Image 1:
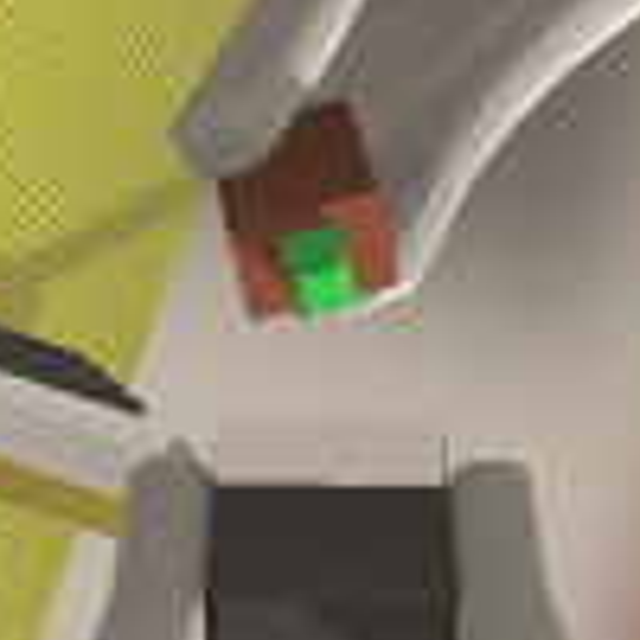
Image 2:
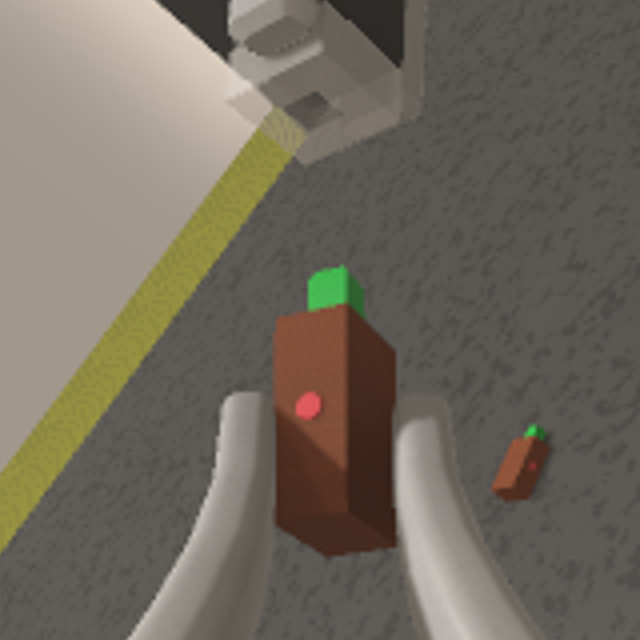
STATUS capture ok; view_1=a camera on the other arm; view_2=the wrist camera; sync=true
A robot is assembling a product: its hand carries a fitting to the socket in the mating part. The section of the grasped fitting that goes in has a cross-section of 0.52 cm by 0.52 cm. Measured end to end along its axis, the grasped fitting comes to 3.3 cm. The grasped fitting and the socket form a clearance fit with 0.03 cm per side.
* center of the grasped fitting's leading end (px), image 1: [323, 293]
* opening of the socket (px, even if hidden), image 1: [329, 516]
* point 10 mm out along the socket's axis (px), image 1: [329, 453]
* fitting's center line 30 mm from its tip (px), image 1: [290, 169]
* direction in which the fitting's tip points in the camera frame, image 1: [0.10, 0.44, -0.89]
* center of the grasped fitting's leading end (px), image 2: [336, 275]
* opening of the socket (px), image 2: [313, 111]
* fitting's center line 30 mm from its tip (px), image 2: [336, 507]
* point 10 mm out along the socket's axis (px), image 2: [308, 170]
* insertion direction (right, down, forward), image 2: [0.06, -0.86, 0.51]
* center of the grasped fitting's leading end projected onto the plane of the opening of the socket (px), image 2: [347, 98]
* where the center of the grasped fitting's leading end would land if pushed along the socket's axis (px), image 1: [323, 452]

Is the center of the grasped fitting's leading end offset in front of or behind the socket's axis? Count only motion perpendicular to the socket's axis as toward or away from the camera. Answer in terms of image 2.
in front

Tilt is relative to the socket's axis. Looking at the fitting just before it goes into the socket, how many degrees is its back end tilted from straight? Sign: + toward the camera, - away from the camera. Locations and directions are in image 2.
-5°

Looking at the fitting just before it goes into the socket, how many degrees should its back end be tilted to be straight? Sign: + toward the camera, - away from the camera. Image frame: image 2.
+5°

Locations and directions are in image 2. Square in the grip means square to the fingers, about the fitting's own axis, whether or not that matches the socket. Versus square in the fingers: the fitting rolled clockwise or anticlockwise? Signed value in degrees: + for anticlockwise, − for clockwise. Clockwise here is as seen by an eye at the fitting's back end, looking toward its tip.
+26

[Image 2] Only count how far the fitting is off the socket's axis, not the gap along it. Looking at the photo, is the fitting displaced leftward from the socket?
No

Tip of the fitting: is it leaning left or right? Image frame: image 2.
Left.

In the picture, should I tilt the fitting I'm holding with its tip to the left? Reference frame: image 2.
No

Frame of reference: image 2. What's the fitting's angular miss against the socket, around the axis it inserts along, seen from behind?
13 degrees clockwise

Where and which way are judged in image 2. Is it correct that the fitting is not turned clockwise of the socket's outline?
No

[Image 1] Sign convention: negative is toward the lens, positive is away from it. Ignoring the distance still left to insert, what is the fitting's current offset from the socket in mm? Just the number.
-5.6
